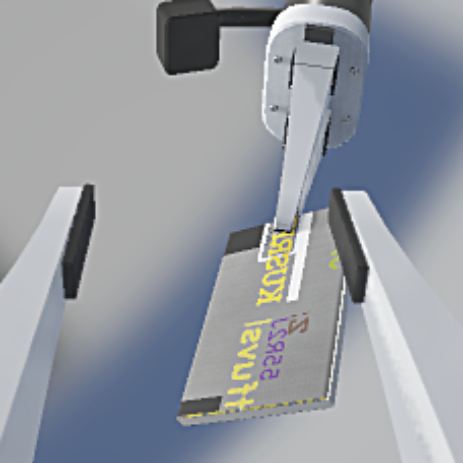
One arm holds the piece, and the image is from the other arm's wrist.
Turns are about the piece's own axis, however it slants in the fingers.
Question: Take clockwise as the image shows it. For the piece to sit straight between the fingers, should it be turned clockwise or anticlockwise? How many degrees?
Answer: 30° clockwise
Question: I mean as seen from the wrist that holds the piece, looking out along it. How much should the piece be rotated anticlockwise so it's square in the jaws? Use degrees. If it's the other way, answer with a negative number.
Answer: 30
